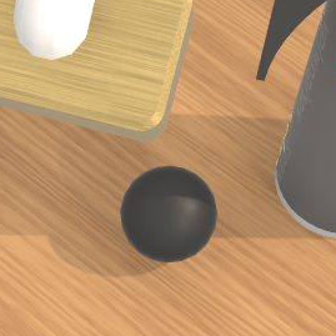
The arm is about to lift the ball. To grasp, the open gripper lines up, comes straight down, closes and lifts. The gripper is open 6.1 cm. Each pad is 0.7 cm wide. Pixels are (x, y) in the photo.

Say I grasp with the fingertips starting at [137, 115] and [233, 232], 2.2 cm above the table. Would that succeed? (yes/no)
no
